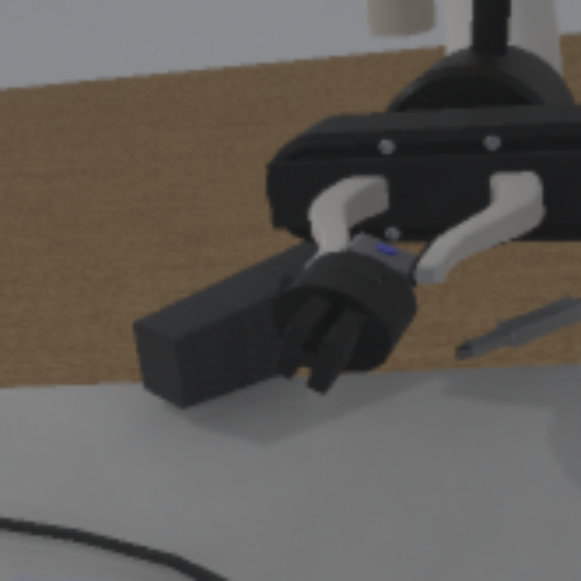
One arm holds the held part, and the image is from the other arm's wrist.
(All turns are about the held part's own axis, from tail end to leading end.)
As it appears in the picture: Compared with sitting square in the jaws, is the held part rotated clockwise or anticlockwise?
Clockwise
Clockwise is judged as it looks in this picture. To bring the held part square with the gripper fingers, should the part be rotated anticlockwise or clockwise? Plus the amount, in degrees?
24° anticlockwise
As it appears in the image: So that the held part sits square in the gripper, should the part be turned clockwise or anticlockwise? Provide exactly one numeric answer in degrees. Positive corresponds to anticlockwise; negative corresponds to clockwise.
24
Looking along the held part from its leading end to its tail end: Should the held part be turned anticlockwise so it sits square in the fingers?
Yes
